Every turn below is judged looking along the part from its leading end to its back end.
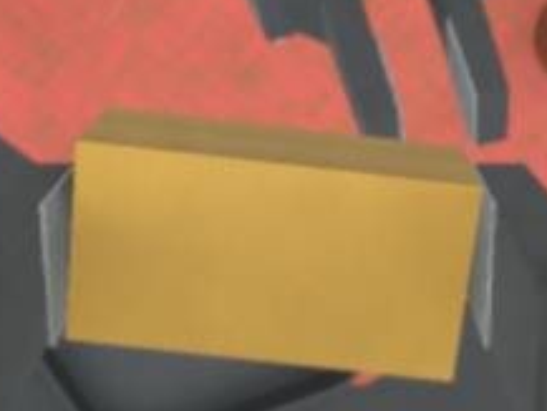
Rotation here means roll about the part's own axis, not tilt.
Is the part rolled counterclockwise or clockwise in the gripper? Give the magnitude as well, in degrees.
Counterclockwise, 7 degrees
